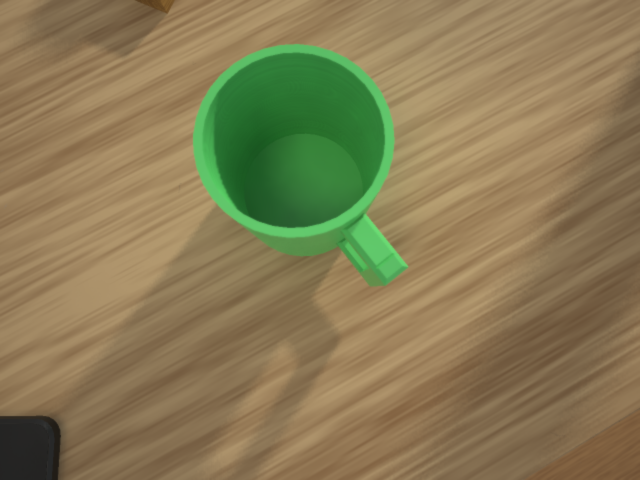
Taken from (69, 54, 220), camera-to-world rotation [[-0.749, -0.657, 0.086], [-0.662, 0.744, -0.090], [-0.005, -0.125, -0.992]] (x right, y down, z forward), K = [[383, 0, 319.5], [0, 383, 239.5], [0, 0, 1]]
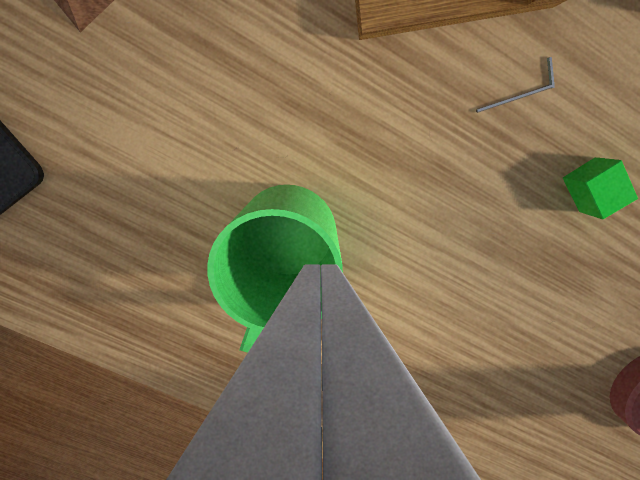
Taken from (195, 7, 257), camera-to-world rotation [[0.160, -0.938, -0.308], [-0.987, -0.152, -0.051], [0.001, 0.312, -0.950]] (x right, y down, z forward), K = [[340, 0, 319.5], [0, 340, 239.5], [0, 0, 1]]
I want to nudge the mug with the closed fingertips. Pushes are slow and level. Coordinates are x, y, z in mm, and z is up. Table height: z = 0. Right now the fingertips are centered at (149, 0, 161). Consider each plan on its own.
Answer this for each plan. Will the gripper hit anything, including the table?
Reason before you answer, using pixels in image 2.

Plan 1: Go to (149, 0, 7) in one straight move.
Path of the gripper's tip: (320, 285) to (320, 193)
Height above the table: 161 mm to 7 mm
After 77 mm, a finger hits the mug at (324, 231).
Answer: Yes.

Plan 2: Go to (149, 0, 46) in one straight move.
Path of the gripper's tip: (320, 285) to (320, 205)
Height above the table: 161 mm to 46 mm
After 78 mm, a finger hits the mug at (324, 231).
Answer: Yes.

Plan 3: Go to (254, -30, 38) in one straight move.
Path of the gripper's tip: (320, 285) to (401, 30)
Height above the table: 161 mm to 38 mm
Nothing is in the way.
Answer: No.

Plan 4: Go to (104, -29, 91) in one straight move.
Path of the gripper's tip: (320, 285) to (358, 311)
Height above the table: 161 mm to 91 mm
Nothing is in the way.
Answer: No.
